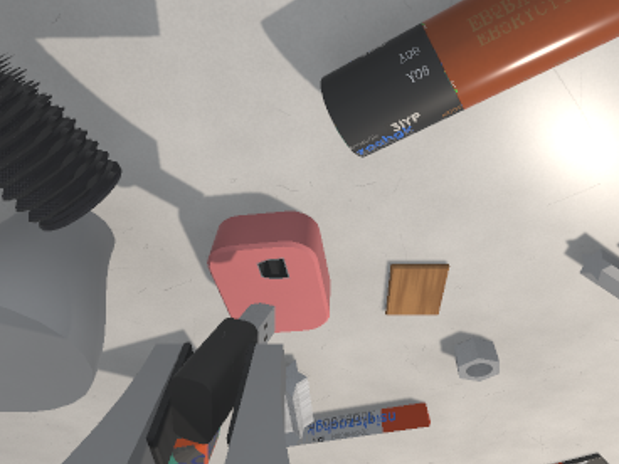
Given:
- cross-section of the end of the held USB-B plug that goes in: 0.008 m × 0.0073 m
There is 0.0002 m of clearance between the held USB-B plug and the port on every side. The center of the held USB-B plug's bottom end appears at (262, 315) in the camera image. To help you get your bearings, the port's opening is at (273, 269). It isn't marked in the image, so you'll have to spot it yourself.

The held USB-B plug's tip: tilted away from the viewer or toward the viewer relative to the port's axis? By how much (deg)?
Away, 20°

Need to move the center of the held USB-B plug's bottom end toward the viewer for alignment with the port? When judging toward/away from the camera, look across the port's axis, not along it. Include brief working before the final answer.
Tip at (262, 315), port at (273, 269)
Gap along the axis ≈ 13.3 mm
Pushed straight in, it lands at (269, 275)
Its miss has a component of 6.3 px away from the viewer
Scale that way ≈ 2.17 px/mm
Offset = 6.3 / 2.17 = 2.9 mm
So: Yes

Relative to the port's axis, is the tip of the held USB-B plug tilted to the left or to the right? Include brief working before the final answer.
Tip at (262, 315)
30 mm back along its center line: (196, 403)
If it were straight, that would be at (240, 445)
The difference has a component of 50.3 px to the left
At about 4.91 px/mm, that's 50.3 / 4.91 = 10.2 mm
Its back end leans asin(10.2 / 30) = 20° that way, so its tip points to the right
So: Right

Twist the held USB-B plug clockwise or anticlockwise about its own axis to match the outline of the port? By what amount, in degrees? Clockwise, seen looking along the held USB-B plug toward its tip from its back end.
Anticlockwise, 6°
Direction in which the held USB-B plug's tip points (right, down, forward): [0.26, -0.18, 0.95]
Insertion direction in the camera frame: [-0.01, -0.56, 0.83]
